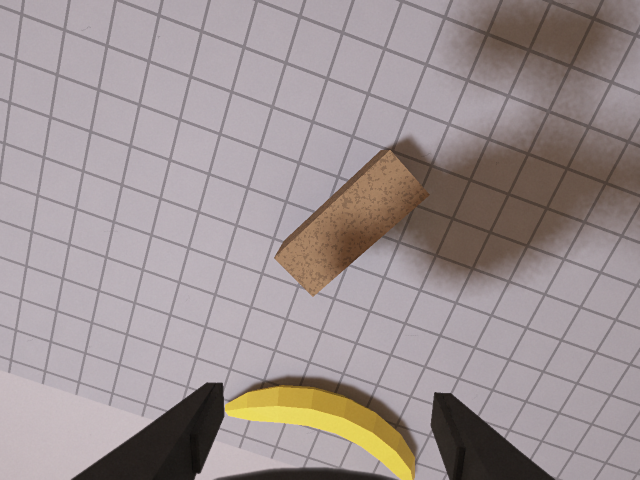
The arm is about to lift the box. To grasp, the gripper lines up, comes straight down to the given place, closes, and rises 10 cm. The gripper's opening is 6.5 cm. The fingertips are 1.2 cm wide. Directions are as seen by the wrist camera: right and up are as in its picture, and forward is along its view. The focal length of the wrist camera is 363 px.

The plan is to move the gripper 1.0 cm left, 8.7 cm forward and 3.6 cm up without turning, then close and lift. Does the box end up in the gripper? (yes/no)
no
